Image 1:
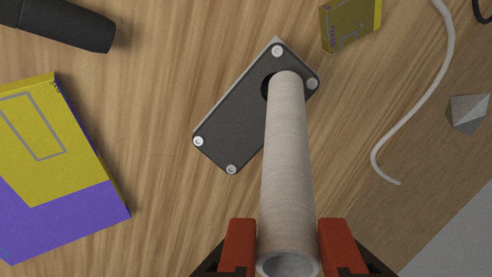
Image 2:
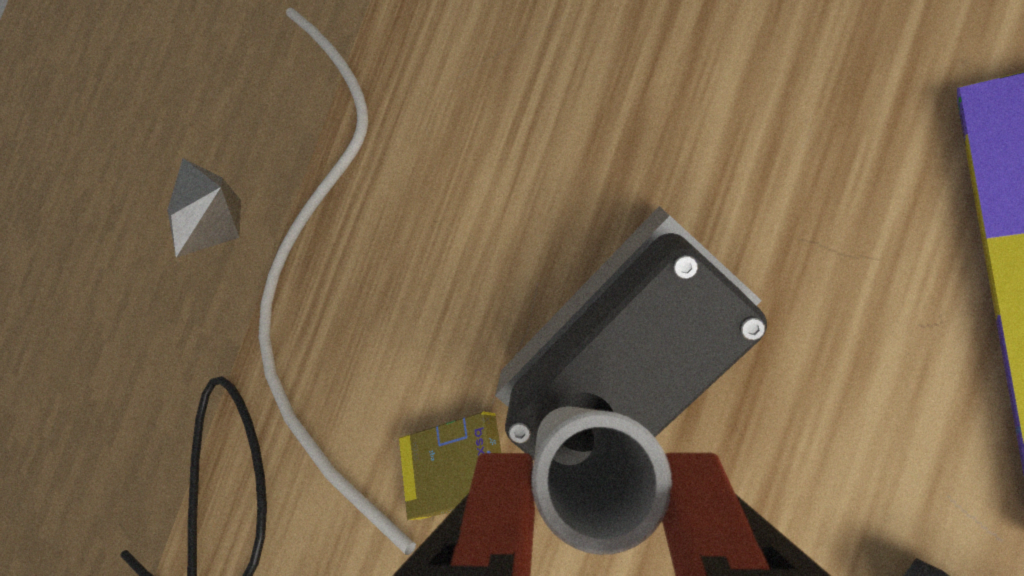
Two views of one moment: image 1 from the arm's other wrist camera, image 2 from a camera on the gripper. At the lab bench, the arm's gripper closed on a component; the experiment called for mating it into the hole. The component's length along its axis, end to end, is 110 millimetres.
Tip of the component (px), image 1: [285, 86]
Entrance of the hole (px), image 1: [277, 89]
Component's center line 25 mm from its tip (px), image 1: [285, 111]
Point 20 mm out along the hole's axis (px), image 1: [278, 92]
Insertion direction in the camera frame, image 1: [0.07, -0.25, 0.97]
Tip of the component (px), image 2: [569, 439]
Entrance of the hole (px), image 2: [583, 422]
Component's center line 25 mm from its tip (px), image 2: [572, 444]
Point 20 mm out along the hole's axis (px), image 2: [585, 454]
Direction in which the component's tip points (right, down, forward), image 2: [0.04, 0.17, 0.98]
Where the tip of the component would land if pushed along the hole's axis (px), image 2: [568, 428]
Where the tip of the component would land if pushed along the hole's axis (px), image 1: [285, 85]

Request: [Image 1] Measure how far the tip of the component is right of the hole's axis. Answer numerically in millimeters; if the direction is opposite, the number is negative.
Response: 4

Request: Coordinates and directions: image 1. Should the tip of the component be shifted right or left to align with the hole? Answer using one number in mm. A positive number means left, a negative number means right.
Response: 4

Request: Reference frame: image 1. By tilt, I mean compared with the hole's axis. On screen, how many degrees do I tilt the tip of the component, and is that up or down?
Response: 24.3°, down

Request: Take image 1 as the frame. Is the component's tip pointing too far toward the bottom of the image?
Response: No

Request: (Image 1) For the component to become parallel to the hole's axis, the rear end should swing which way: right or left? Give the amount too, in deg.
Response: 1.4 deg right

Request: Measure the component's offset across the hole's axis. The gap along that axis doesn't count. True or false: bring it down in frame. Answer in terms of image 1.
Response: True

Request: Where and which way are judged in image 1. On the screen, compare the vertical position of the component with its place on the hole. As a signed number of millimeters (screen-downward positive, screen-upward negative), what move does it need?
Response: +2 mm

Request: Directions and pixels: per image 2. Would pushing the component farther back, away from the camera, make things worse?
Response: Yes
